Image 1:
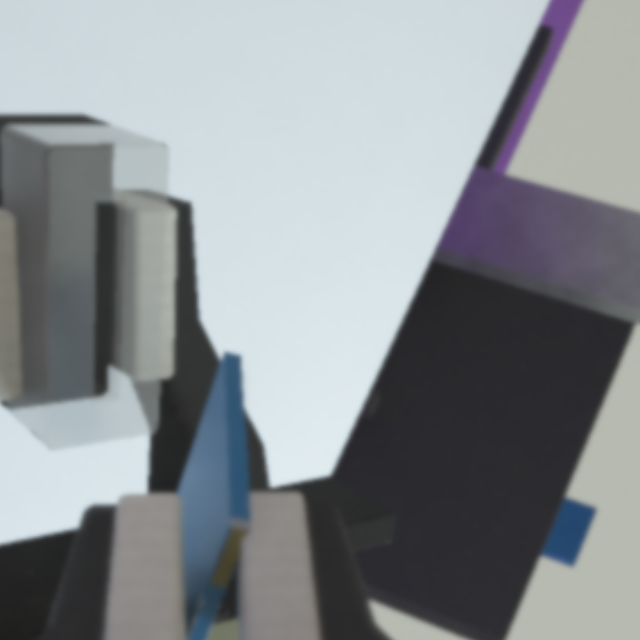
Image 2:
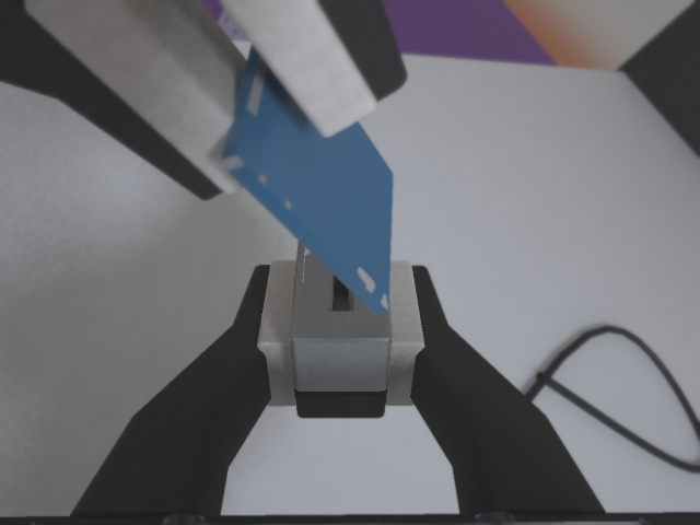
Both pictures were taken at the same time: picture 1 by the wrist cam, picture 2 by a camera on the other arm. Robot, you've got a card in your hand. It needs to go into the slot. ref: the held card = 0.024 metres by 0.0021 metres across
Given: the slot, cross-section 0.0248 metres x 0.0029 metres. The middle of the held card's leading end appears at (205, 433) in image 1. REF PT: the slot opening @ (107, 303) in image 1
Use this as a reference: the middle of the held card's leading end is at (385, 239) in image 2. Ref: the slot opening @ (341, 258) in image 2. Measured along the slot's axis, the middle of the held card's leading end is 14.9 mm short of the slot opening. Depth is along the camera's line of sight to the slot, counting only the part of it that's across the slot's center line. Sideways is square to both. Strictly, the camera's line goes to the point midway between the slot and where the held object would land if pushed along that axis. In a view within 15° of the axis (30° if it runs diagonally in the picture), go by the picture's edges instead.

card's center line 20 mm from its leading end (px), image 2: (313, 149)
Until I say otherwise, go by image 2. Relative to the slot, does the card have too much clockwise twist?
Yes.
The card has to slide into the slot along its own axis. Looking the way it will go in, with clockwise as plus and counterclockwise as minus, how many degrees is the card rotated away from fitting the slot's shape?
+8°
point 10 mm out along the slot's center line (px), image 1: (145, 327)
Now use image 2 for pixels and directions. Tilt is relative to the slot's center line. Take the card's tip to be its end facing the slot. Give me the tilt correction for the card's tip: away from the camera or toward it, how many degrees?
Toward the camera, 15°
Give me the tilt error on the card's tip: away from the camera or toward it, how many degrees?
Away from the camera, 15°
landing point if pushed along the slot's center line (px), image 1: (148, 392)
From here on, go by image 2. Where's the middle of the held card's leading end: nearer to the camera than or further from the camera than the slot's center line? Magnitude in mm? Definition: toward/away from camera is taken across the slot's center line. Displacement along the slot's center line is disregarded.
12.4 mm nearer
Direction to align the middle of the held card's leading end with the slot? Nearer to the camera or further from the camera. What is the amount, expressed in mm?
12.4 mm further
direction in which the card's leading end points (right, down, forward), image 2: [0.47, 0.48, 0.74]
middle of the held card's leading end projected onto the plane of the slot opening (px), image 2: (379, 309)
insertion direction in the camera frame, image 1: [-0.53, -0.44, 0.72]
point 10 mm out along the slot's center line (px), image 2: (341, 214)
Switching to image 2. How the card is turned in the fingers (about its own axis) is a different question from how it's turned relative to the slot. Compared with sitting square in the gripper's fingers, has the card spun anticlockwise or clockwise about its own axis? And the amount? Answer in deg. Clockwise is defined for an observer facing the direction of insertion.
16 degrees clockwise
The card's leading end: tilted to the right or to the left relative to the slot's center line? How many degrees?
28 degrees right
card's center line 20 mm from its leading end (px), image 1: (206, 538)
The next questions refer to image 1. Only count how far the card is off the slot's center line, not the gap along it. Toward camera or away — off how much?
12.6 mm away from the camera.
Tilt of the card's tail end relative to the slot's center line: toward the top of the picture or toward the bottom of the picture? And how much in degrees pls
27 degrees down
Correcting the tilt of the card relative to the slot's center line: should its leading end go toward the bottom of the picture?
yes
